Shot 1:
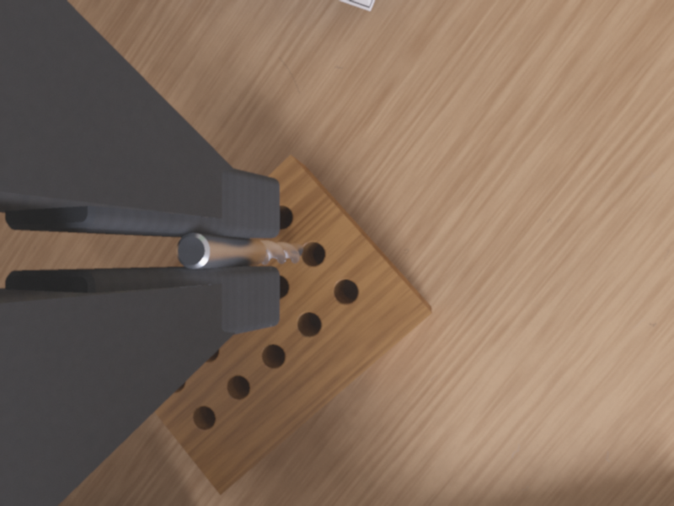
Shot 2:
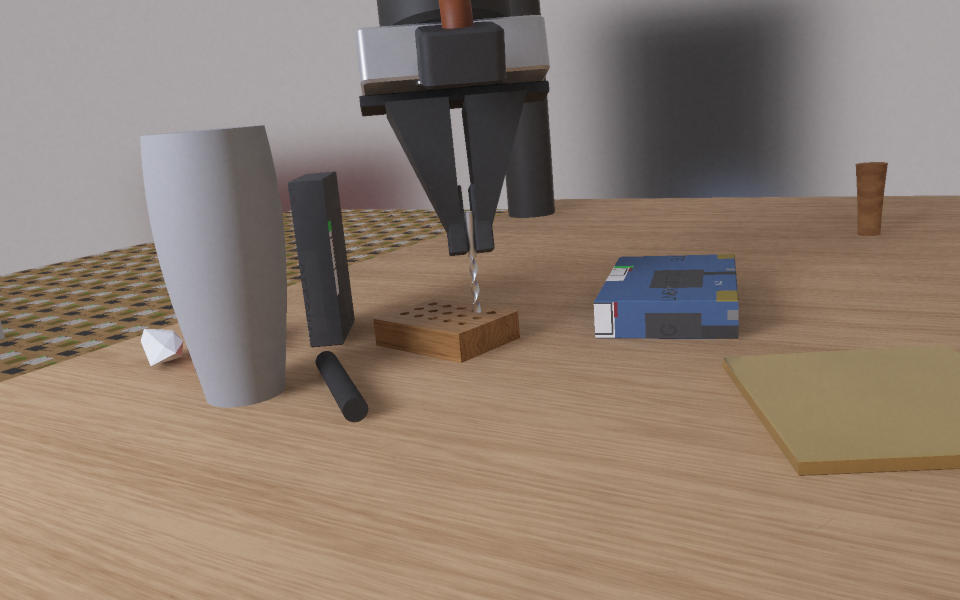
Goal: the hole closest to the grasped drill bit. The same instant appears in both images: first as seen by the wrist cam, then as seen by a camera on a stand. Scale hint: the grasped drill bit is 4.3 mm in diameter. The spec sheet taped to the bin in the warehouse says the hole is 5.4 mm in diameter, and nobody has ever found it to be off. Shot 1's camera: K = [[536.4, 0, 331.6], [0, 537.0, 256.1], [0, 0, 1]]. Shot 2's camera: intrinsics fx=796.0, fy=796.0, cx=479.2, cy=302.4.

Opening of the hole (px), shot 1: (313, 254)
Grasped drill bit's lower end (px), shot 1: (296, 253)
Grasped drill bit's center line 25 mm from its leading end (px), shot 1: (261, 252)
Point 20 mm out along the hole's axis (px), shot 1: (289, 253)
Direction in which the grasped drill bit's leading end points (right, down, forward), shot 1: [0.17, 0.00, 0.98]
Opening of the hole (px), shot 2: (477, 317)
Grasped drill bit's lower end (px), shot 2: (477, 312)
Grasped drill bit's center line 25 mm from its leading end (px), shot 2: (473, 264)
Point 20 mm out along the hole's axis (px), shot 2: (474, 279)
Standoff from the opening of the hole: 2.2 mm
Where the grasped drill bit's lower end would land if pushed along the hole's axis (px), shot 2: (477, 316)
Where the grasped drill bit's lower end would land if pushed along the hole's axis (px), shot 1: (299, 253)

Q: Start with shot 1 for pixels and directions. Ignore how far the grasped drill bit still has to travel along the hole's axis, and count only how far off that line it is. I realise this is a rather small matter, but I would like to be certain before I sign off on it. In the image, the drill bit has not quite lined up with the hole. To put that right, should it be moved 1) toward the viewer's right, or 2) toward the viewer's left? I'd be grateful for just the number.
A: 1

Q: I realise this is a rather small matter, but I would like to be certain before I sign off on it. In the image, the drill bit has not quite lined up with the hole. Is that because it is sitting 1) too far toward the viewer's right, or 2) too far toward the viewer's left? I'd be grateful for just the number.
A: 2

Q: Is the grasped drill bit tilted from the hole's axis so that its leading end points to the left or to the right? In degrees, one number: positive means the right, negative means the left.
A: 0.0

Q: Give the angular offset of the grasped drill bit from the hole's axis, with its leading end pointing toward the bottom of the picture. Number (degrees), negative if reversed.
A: 0.0
